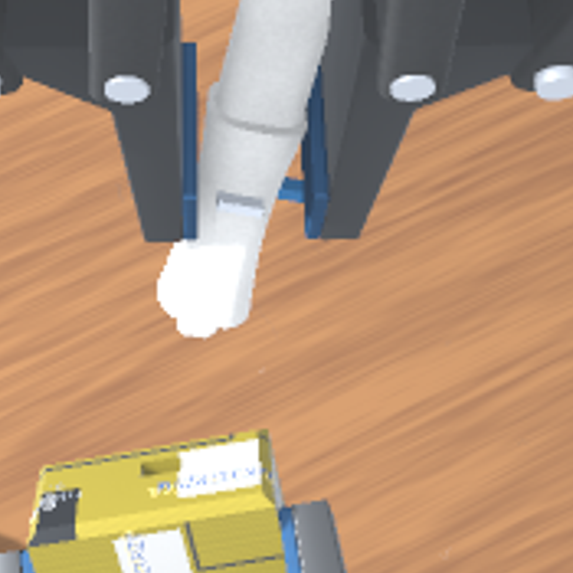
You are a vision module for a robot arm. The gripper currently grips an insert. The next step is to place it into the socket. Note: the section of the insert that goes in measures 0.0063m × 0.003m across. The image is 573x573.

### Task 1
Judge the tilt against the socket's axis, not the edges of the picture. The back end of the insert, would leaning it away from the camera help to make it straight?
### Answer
Yes
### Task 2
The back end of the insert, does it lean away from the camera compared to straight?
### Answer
No
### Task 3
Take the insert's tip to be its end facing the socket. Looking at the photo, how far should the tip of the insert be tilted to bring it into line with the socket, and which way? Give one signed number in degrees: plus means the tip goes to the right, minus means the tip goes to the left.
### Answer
22°
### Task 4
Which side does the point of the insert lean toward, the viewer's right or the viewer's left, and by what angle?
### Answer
The viewer's left, 22°
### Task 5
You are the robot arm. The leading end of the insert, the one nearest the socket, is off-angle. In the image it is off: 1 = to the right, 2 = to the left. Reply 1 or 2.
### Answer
2
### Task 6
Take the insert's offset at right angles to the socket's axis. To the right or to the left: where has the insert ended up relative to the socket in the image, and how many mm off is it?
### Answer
To the right, 10 mm
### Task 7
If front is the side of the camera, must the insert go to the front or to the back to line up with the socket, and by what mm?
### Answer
To the front, 7 mm.
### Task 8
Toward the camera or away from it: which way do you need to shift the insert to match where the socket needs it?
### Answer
Toward
